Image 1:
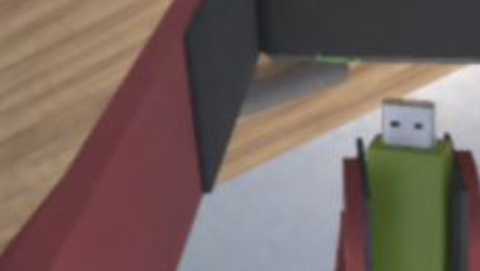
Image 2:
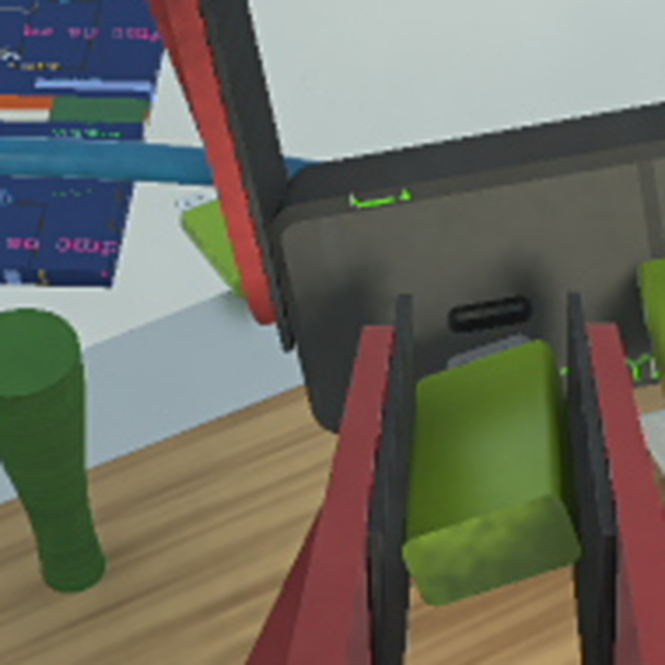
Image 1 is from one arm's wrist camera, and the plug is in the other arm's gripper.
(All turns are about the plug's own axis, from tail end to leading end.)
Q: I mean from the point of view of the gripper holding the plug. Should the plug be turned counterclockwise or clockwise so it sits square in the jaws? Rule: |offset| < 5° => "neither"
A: clockwise
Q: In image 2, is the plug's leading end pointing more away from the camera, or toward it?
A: away
